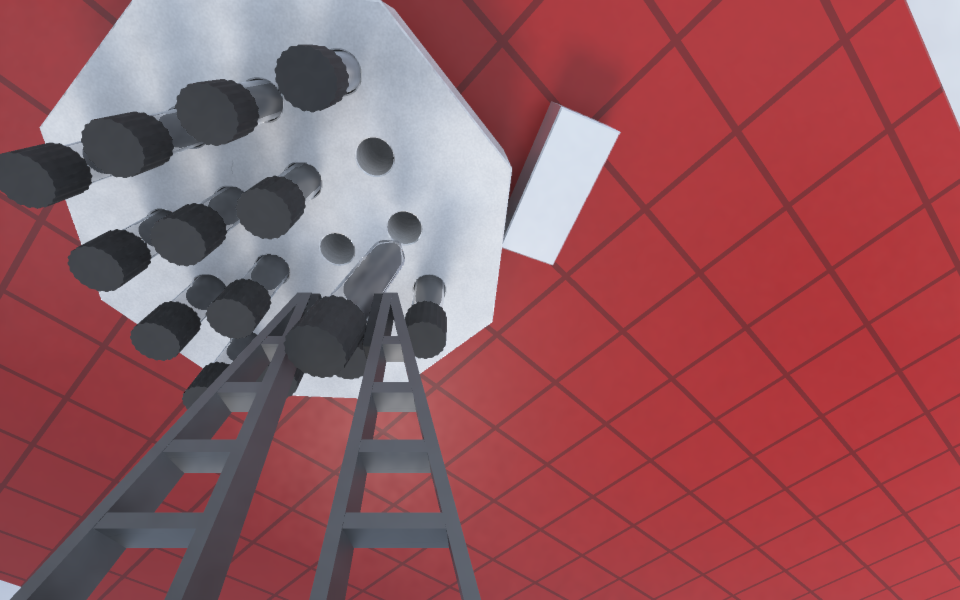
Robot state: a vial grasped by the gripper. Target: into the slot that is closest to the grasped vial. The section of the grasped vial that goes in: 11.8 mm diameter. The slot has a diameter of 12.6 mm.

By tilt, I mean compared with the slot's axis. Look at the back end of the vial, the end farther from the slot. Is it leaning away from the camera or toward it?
Away
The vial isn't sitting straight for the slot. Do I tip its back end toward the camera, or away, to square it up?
Toward
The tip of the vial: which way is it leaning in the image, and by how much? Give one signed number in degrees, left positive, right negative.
-9°
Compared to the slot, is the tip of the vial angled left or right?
Right.
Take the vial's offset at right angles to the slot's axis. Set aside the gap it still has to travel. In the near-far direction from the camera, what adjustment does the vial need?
Move it nearer the camera.
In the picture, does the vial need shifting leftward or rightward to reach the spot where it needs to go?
It needs shifting rightward.
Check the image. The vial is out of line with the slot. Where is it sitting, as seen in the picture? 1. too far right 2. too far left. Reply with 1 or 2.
2
